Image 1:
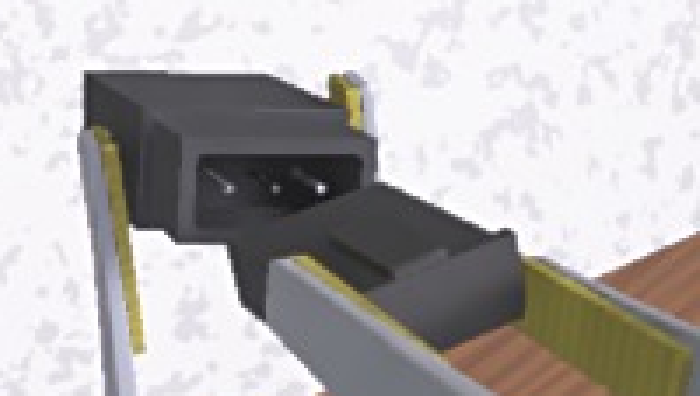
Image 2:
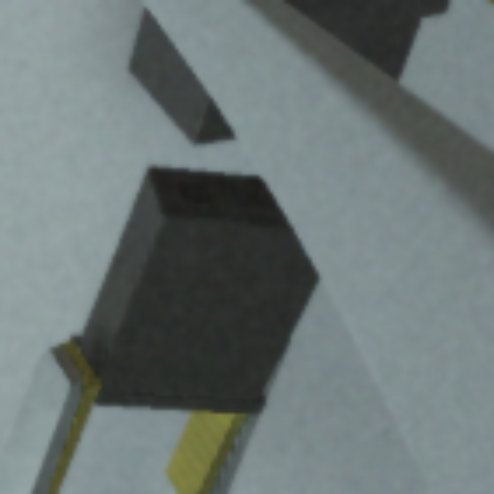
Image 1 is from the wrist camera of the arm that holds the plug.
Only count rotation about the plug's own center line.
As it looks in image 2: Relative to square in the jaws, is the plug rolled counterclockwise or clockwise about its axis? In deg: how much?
19° clockwise

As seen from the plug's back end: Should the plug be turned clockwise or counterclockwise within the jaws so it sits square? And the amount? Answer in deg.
19° clockwise

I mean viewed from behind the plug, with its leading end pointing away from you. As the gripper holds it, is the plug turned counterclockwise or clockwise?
Counterclockwise

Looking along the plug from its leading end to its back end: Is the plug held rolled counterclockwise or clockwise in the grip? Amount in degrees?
19° clockwise
